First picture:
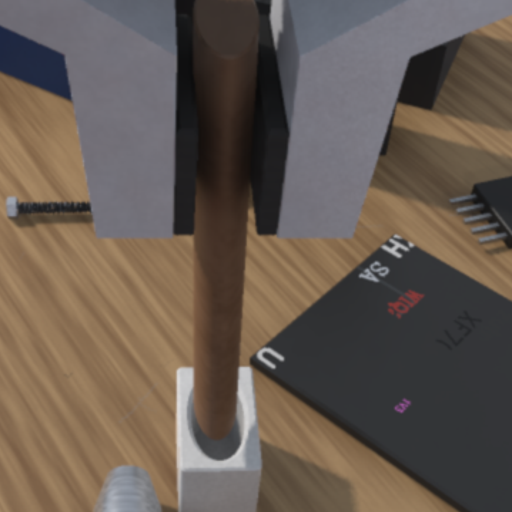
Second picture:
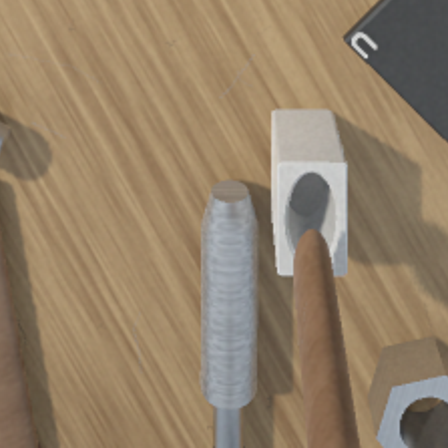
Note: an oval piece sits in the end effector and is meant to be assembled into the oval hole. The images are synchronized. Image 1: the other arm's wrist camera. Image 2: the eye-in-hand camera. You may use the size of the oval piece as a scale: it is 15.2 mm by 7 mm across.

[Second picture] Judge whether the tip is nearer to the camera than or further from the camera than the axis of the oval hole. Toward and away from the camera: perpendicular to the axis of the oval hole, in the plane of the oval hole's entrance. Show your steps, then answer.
The second picture: tip at (312, 269), oval hole at (312, 220)
The first picture: tip at (215, 401), oval hole at (217, 415)
Let g be the gap along the axis, d the offset away from the second picture's camera, and s the offset to the right in the second picture
s ≈ -1.5 mm
In the second picture it looks 7.2 mm out along the axis: 0.55 g + 0.83 d + 0.01 s = 7.2
In the first picture it looks 2.2 mm out along the axis: 0.59 g - 0.78 d + 0.21 s = 2.2
Solving: g = 8.4 mm, d = 3.1 mm
Answer: Further
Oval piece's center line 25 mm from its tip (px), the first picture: (218, 298)
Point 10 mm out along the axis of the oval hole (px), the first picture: (220, 378)
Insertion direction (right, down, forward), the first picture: [-0.02, 0.67, 0.74]
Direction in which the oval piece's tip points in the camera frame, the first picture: [0.00, 0.65, 0.76]
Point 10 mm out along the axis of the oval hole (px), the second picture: (318, 257)
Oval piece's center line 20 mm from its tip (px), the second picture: (323, 367)
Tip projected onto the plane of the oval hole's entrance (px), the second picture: (307, 237)
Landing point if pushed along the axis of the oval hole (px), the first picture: (213, 431)
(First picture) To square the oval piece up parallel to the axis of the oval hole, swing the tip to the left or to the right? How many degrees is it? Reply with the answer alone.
1 degree left
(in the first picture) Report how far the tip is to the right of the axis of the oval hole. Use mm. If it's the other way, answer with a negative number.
-0.6
